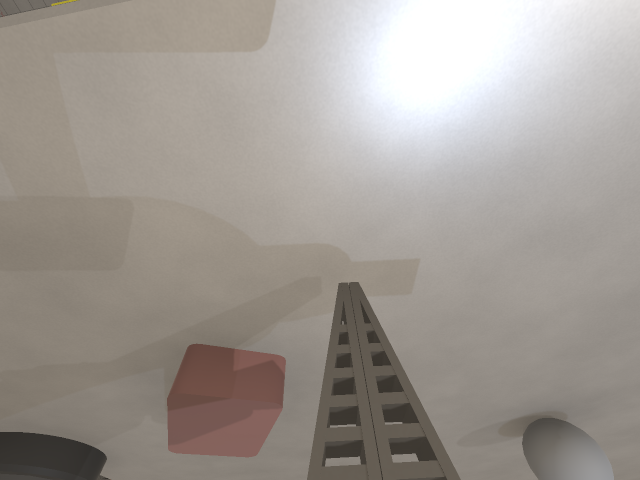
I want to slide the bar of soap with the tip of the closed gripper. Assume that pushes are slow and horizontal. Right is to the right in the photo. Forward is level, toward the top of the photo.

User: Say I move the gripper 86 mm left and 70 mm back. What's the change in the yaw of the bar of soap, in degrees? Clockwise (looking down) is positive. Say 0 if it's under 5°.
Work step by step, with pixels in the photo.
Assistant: The push goes from (348, 292) to (168, 393).
In the photo, it goes mostly left.
The center of mass is at (225, 406).
The push's line passes above the center of mass.
Pushing left, above the center of mass, turns it counterclockwise.
Answer: -37
